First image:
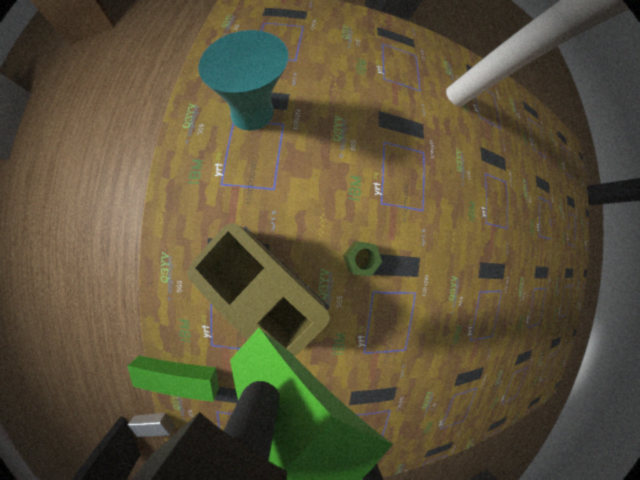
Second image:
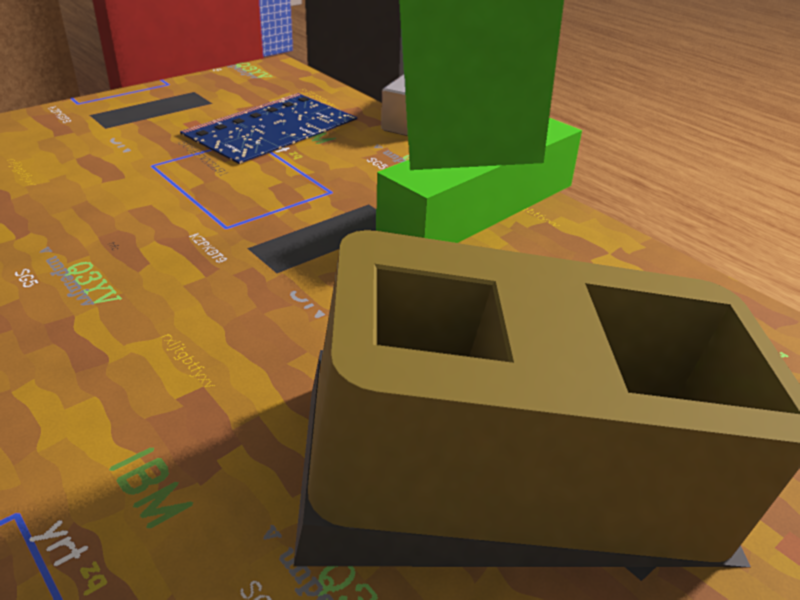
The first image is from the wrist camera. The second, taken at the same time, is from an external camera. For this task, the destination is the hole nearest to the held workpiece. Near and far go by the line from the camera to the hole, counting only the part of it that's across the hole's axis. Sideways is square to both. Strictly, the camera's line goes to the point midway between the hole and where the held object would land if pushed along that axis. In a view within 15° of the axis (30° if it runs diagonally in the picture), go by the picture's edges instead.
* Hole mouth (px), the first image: (284, 323)
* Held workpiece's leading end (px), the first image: (261, 356)
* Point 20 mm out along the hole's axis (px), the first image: (282, 329)
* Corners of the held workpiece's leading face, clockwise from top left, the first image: (259, 327), (291, 353), (264, 384), (230, 359)
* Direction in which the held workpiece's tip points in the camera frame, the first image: [-0.40, 0.11, 0.91]
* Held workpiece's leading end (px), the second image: (471, 124)
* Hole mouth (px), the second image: (439, 310)
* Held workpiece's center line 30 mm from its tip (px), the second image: (473, 22)
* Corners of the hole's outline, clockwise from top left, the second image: (377, 265), (493, 282), (510, 359), (376, 342)
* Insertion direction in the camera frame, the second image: [-0.18, 0.79, 0.58]
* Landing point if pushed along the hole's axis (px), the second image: (434, 268)
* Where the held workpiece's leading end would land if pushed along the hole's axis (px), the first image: (270, 338)

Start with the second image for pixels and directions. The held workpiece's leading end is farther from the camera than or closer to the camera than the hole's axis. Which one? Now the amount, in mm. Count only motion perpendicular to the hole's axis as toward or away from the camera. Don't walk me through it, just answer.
Farther, 20.7 mm

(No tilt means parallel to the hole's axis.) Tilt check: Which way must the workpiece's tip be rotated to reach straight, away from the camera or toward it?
The tip must be rotated 18° toward the camera.

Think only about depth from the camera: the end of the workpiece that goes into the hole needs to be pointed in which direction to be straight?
Toward the camera

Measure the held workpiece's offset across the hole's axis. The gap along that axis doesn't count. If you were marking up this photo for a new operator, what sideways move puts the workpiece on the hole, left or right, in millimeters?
Right, 4.8 mm

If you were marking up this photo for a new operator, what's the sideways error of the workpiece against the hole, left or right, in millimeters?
Left, 4.8 mm

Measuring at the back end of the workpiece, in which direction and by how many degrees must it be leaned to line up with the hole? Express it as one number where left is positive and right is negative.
-10°

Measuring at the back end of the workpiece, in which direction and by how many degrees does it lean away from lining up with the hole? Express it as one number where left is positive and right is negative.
+10°

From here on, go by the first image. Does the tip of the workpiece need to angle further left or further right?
Further right

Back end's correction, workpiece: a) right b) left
b
